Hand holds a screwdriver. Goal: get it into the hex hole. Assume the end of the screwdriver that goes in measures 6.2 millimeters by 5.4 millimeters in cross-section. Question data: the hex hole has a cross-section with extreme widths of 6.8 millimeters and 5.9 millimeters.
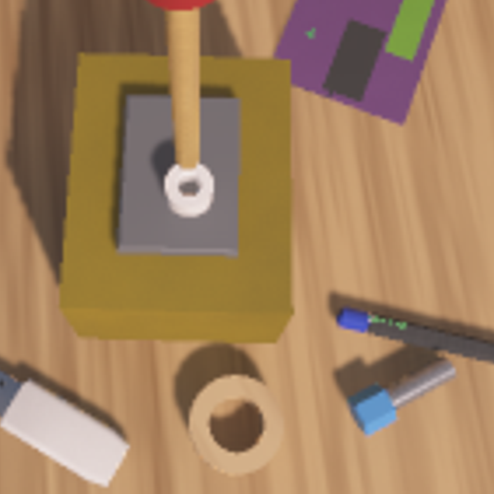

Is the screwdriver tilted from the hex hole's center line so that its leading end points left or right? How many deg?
Right, 1°

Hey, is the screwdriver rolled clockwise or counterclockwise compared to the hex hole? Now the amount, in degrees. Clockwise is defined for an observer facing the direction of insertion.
Hard to tell from this view: somewhere between 30° clockwise and 9° counterclockwise. A closer look or another angle would help.

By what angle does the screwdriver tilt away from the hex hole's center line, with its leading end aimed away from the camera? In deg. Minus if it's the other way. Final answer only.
-4

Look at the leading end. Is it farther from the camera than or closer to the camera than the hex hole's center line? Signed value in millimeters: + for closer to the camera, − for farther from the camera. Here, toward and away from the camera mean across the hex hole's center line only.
+4.1

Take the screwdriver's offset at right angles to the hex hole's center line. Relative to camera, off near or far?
Near
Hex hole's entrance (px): (189, 184)
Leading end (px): (187, 160)
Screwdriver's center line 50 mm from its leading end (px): (183, 56)
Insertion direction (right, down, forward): [-0.01, 0.36, 0.93]
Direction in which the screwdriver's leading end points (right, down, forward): [0.01, 0.42, 0.91]
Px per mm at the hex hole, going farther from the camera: 3.4

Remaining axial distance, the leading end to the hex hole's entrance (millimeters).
Hard to tell at this size: about 27 to 53 mm. A closer look would settle it.
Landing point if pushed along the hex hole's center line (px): (187, 198)
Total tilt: 4°
